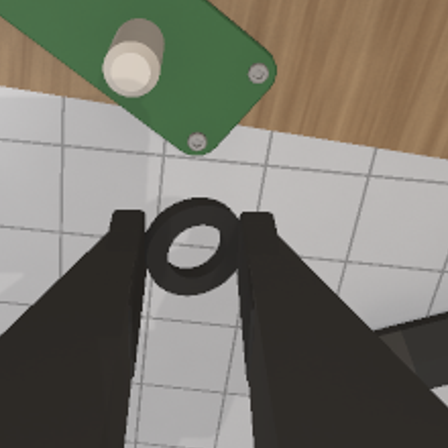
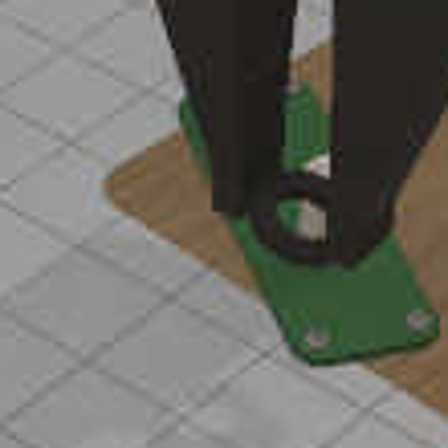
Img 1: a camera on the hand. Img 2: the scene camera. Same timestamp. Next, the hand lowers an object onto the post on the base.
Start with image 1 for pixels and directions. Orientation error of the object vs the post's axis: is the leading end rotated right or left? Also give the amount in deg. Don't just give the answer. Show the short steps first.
Leading end at (191, 242)
10 mm back along its center line: (206, 266)
If it were straight, that would be at (191, 267)
The difference has a component of 14.9 px right
At about 4.66 px/mm, that's 14.9 / 4.66 = 3.2 mm
Its tail end leans asin(3.2 / 10) = 19° that way, so its leading end points left
Final answer: Left, 19 degrees
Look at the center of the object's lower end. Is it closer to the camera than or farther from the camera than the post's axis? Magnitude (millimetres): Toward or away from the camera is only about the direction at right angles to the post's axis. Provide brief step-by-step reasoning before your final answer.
Image 1: leading end at (191, 242), post at (130, 72)
Image 2: leading end at (300, 224), post at (332, 165)
Let g be the gap along the axis, d the offset away from image 1's camera, and s the offset to the right in image 1
s ≈ 18.1 mm
In image 1 it looks 32.2 mm out along the axis: 0.3 g + 0.93 d - 0.19 s = 32.2
In image 2 it looks -12.7 mm out along the axis: 0.8 g - 0.48 d - 0.36 s = -12.7
Solving: g = 12.8 mm, d = 34.2 mm
Final answer: Farther, 34.2 mm
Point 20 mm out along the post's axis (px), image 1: (121, 102)
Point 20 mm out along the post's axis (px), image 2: (337, 92)
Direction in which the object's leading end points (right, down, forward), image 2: [-0.24, 0.50, 0.83]
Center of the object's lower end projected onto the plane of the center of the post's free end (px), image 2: (297, 271)
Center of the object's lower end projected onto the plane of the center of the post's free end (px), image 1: (192, 215)
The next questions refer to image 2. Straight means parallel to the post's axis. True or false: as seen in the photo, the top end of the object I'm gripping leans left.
False
